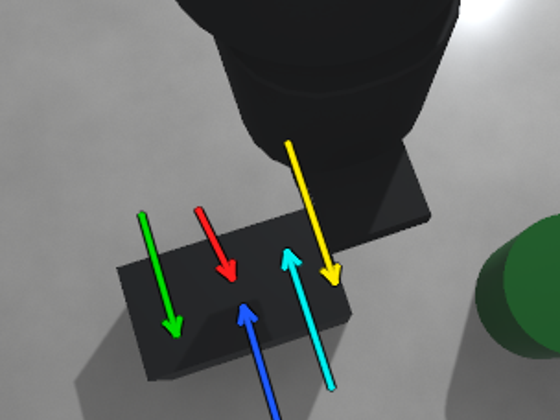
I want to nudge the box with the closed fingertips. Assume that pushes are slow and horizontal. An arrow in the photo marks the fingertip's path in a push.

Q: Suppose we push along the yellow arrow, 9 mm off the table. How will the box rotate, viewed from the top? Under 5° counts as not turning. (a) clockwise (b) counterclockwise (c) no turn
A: a
